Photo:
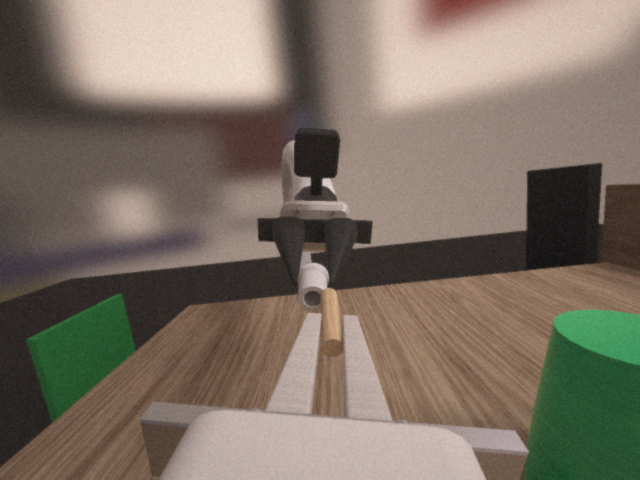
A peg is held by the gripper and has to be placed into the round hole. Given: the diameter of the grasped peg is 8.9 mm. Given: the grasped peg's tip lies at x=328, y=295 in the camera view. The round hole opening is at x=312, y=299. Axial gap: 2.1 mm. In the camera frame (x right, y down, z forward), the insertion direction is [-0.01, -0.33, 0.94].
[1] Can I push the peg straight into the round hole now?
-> No. Shift the peg 8.6 mm to the left and 3.4 mm away from the viewer. Then guide it straight in.
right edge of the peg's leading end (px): x=336, y=295
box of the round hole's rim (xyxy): [303, 291, 321, 307]
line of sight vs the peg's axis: 31°
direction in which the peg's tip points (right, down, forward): [-0.01, -0.33, 0.94]
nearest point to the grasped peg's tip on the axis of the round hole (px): x=312, y=301
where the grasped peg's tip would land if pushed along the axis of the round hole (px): x=328, y=293
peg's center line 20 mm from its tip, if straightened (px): x=330, y=317
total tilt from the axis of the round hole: 0°
